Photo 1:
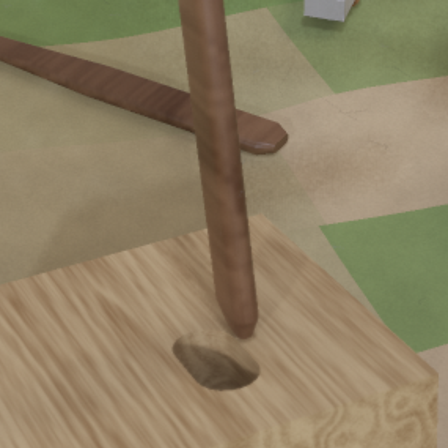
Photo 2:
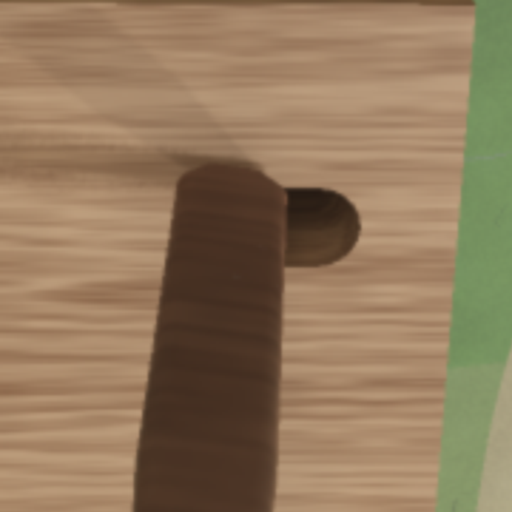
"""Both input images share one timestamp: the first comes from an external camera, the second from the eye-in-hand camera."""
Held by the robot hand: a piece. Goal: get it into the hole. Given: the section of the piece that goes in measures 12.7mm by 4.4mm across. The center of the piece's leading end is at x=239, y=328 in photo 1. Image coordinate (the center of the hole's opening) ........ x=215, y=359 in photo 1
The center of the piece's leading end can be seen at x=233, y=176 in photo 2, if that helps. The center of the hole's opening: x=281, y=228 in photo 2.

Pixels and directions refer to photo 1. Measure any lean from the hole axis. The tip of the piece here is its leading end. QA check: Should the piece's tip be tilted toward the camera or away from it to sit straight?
The tip should be tilted 3° away from the camera.

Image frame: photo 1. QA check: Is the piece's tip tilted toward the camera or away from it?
The tip is tilted 3° toward the camera.

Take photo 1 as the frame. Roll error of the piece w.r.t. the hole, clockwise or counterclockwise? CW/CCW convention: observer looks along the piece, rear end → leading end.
Clockwise

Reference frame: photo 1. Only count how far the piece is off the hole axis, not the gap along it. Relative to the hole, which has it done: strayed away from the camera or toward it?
away

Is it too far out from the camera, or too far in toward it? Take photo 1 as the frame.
Too far out from the camera, 8.1 mm.
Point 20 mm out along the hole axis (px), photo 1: x=207, y=248
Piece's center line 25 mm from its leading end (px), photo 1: x=222, y=187
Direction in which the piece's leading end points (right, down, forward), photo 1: [0.11, 0.86, 0.50]
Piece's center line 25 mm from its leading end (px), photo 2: x=222, y=288
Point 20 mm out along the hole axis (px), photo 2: x=291, y=315
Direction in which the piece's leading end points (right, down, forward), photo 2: [0.03, -0.45, 0.89]
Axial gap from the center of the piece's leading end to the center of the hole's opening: 0.0004 m
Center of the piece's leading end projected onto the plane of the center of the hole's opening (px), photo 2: x=233, y=174
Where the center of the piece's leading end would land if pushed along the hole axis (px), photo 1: x=239, y=330

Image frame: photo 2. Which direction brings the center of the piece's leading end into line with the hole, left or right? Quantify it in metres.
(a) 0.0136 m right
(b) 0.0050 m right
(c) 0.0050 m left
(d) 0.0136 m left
b

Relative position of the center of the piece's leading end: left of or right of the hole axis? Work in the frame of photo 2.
Left
